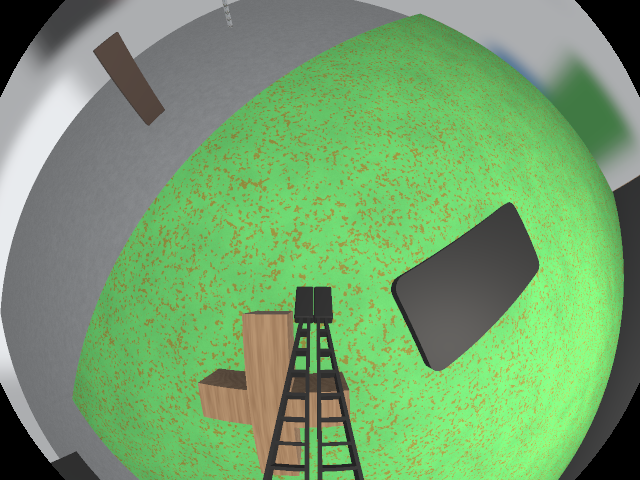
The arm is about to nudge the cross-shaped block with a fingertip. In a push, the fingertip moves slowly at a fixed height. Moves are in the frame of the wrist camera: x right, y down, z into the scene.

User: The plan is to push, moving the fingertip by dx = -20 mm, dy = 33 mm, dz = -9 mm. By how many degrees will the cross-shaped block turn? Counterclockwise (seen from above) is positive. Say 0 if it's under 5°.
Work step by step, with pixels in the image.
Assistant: The push goes from [313, 290] to [279, 345].
In the image, it goes mostly down.
The center of mass is at [275, 398].
The push's line passes left of the center of mass.
Pushing down, left of the center of mass, turns it counterclockwise.
Answer: 10

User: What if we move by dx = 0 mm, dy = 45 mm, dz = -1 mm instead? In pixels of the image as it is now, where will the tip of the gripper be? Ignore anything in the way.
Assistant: [314, 357]

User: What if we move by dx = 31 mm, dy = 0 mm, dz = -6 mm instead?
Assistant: [367, 291]
